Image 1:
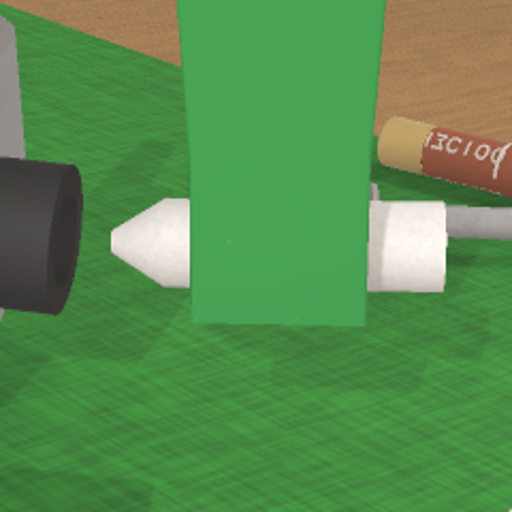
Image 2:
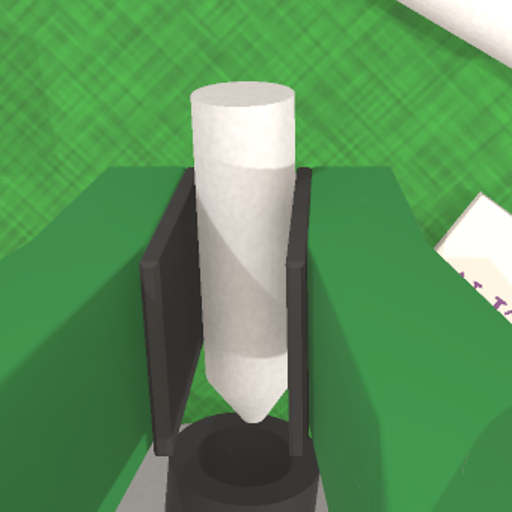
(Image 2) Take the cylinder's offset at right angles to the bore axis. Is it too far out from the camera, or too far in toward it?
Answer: Too far in toward the camera, 0.8 mm.

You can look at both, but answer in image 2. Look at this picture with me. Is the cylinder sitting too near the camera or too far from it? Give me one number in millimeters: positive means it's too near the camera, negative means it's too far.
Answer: +0.8 mm

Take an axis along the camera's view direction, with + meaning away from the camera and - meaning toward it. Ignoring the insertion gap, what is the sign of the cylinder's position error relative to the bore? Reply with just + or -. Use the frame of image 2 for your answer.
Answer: -

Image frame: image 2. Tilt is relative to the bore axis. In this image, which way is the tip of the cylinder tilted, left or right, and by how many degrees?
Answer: Right, 7 degrees

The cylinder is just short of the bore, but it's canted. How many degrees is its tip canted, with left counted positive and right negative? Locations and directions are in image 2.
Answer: -7°

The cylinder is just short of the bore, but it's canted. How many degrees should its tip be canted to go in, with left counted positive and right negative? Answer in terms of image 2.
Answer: +7°

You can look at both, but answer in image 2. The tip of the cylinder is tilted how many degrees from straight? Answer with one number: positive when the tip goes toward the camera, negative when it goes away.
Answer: -4°
